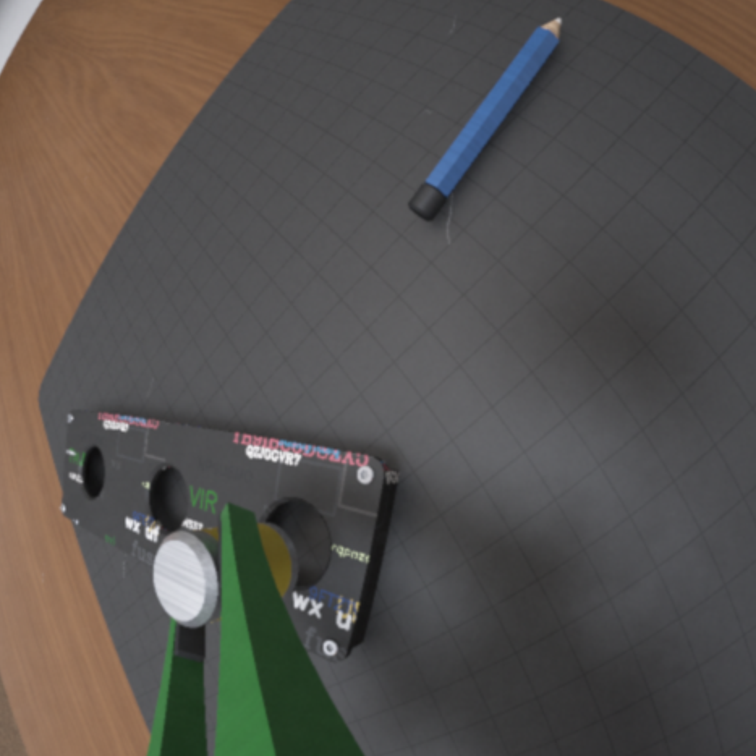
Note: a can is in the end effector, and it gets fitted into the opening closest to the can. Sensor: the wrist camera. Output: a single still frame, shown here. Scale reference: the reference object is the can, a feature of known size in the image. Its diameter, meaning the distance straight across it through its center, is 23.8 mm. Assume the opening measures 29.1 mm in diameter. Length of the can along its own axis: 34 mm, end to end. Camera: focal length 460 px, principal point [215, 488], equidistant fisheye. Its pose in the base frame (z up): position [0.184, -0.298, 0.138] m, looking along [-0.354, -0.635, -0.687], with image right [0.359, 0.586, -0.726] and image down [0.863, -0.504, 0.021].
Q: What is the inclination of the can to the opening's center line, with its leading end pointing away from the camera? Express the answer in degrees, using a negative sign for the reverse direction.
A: 0
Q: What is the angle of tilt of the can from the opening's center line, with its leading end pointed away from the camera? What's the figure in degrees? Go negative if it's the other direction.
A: 0
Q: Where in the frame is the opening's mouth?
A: [291, 544]
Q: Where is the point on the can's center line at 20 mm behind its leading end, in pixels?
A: [220, 572]
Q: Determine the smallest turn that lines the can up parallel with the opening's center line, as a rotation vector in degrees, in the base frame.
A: [0, 0, 0]
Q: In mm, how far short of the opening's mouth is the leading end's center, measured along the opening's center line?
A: 20.2 mm
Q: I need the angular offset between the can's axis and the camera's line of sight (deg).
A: 41°
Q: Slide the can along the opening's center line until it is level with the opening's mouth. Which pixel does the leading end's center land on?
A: [309, 553]
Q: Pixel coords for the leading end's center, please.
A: [269, 562]
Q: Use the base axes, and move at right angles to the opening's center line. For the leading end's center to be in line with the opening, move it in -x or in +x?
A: -x
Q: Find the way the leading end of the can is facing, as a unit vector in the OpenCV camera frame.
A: [0.73, -0.02, 0.69]
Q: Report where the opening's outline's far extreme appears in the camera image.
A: [259, 551]
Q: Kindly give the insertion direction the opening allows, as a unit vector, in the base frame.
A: [0.00, 0.00, -1.00]
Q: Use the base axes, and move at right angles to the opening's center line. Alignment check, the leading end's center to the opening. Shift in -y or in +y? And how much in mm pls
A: -y, 5.3 mm
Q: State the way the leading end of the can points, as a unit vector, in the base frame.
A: [0.00, 0.00, -1.00]
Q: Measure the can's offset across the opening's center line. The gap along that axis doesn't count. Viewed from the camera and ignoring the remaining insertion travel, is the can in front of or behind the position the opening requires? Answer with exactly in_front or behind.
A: in_front
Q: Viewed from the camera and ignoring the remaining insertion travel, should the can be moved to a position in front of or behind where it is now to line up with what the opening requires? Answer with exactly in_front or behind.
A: behind
